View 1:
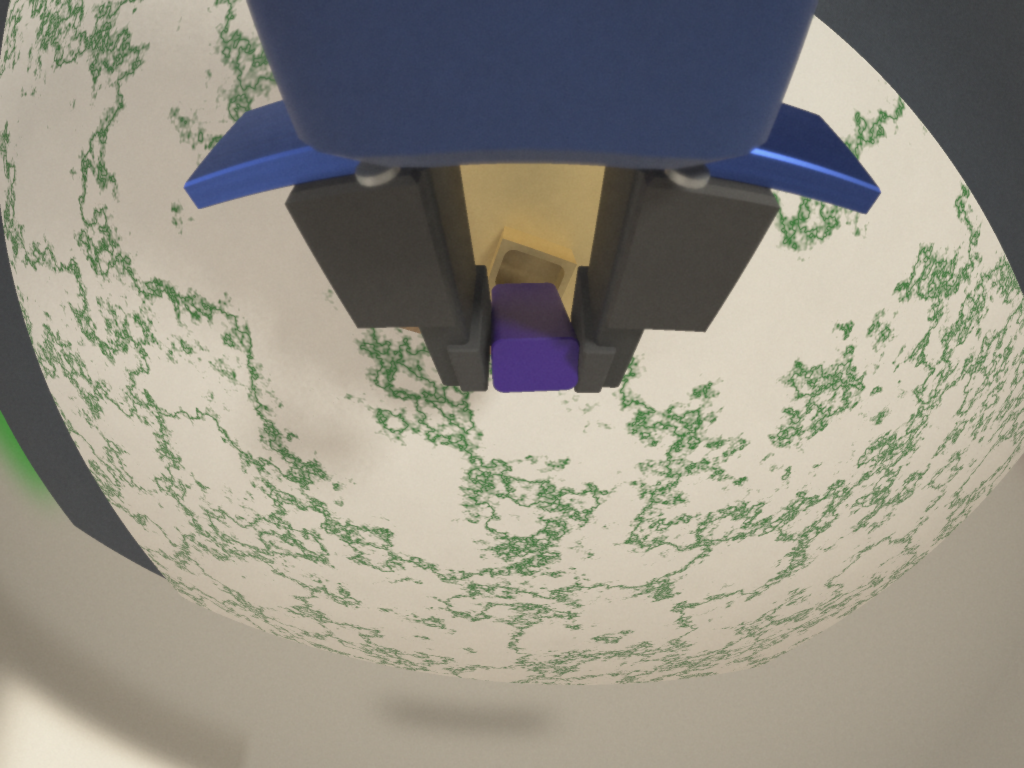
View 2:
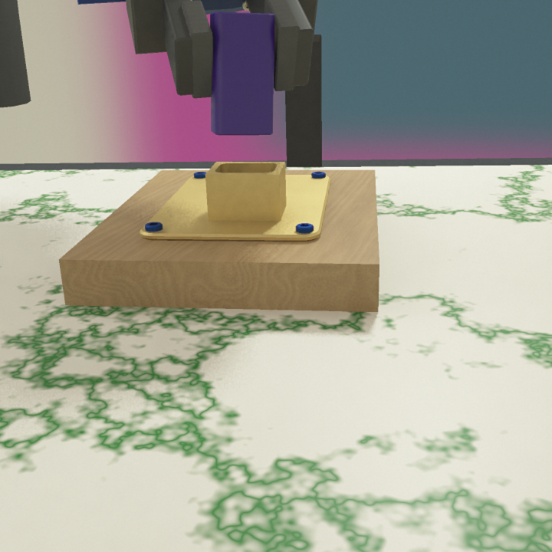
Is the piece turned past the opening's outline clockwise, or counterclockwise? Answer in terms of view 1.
counterclockwise

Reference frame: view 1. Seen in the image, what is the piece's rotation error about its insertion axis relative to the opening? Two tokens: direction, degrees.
anticlockwise 20

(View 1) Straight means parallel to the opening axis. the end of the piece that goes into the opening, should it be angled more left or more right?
right

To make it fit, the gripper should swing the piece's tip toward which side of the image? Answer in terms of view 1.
Right

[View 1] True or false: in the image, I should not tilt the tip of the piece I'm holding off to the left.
True

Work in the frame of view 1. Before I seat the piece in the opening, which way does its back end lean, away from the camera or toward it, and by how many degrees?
Toward the camera, by 4 degrees.

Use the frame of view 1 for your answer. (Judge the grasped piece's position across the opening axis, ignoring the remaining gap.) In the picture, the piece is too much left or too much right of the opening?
Too much left

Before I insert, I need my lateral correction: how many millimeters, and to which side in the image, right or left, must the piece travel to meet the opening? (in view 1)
2 mm, right

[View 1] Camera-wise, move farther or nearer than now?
Nearer

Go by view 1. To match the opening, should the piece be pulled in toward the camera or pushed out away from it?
Pulled in
